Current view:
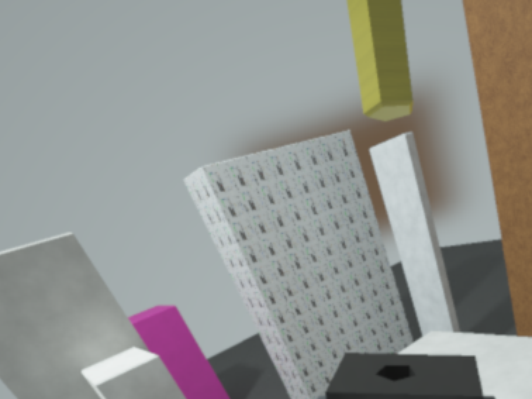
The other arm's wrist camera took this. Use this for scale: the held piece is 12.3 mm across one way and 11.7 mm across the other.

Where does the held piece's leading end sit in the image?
(391, 113)
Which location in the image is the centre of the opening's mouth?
(396, 372)
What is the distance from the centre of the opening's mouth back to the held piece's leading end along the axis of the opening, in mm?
66.6 mm
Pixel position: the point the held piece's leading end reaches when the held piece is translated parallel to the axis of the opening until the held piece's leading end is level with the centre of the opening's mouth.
(396, 372)
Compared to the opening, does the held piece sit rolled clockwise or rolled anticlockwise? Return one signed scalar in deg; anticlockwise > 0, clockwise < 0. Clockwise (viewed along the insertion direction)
-13.7
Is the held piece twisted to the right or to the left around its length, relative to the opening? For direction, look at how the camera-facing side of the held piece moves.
Left
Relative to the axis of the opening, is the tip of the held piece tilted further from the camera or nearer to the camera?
Nearer
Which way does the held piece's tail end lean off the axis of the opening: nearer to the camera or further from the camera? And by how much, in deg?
Further, 10.1°
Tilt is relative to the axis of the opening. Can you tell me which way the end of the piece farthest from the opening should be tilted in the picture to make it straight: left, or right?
Right
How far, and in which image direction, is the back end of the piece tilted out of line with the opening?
7.5° to the left
